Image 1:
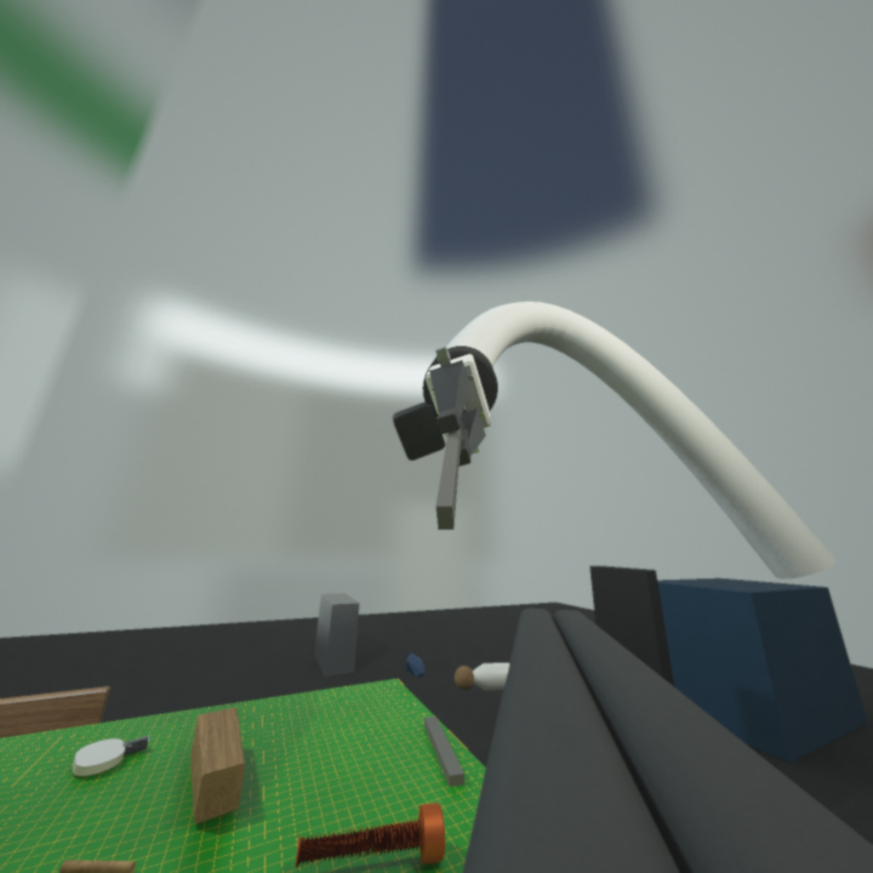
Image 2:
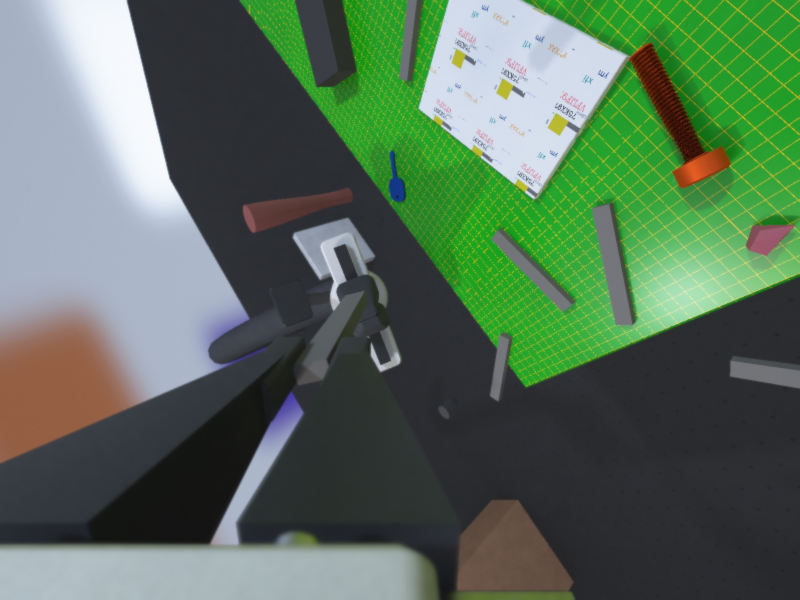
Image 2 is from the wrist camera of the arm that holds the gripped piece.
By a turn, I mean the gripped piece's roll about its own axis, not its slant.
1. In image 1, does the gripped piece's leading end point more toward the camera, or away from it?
toward

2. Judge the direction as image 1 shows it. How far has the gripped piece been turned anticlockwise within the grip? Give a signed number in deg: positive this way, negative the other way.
-14

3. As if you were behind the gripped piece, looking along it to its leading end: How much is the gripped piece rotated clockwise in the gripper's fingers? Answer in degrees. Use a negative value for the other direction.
-14

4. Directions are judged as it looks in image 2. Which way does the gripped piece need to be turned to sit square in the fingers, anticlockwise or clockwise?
clockwise
